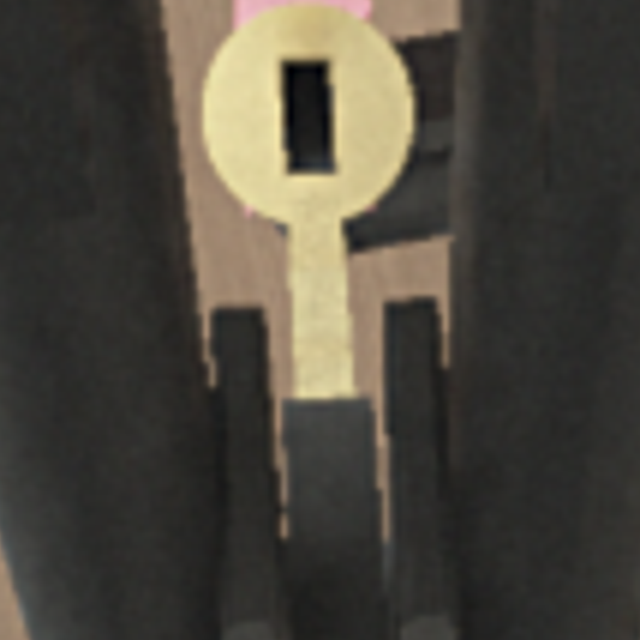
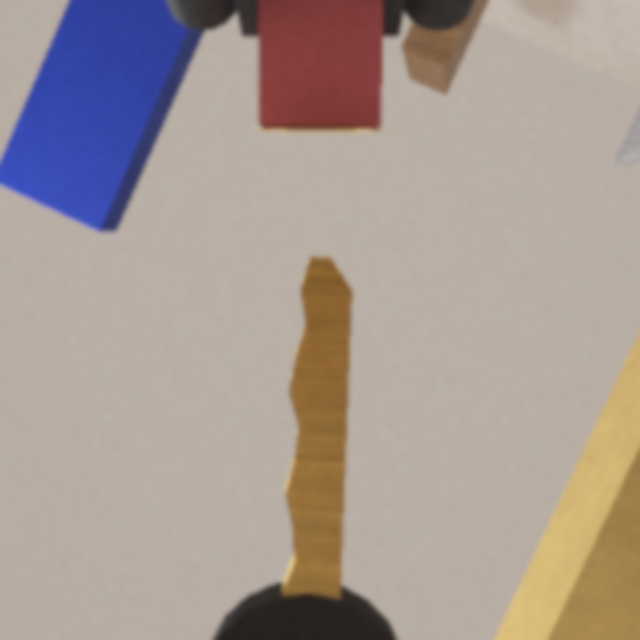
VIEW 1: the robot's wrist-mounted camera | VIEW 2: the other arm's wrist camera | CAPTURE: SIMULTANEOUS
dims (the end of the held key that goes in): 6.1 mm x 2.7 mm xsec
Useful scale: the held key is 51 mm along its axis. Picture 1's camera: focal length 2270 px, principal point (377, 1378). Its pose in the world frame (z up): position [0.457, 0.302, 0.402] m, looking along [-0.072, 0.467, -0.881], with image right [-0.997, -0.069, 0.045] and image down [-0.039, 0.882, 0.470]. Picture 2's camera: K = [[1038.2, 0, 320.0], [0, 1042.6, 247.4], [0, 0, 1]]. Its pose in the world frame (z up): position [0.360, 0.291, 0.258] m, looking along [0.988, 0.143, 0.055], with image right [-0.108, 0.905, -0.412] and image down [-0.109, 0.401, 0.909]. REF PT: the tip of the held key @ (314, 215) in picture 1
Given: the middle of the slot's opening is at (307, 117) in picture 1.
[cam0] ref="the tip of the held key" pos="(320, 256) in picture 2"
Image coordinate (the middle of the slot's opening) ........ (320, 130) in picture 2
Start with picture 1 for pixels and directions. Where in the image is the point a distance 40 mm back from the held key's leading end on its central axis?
(338, 633)
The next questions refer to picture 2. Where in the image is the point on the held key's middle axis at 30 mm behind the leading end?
(308, 573)
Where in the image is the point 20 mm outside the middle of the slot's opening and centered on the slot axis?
(320, 347)
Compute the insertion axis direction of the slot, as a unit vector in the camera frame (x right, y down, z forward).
[0.00, -1.00, -0.08]
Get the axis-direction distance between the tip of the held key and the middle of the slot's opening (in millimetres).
11.5 mm
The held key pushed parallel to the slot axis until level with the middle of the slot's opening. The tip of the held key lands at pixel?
(320, 130)
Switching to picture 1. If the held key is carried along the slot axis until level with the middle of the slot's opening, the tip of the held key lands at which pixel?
(309, 117)
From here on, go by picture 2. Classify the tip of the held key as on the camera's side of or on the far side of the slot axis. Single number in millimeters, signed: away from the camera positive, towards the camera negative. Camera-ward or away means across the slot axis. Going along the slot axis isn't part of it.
-0.1
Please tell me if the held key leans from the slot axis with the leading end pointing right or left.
Right
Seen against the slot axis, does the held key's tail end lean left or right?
Left
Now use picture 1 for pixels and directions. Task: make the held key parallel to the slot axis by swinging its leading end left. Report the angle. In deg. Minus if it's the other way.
0
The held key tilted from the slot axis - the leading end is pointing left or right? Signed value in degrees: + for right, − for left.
0
